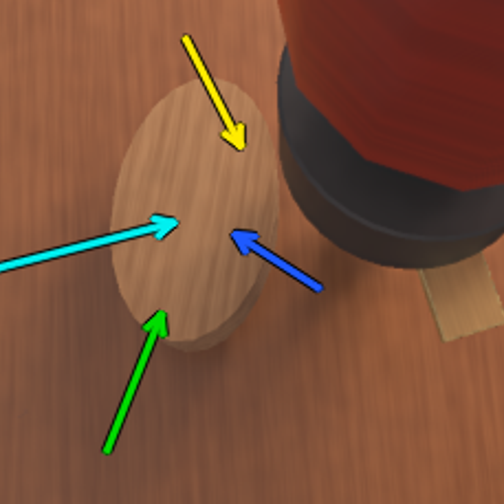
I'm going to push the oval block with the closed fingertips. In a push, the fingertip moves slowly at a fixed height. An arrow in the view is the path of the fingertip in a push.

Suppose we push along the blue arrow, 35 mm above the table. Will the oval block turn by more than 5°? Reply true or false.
false
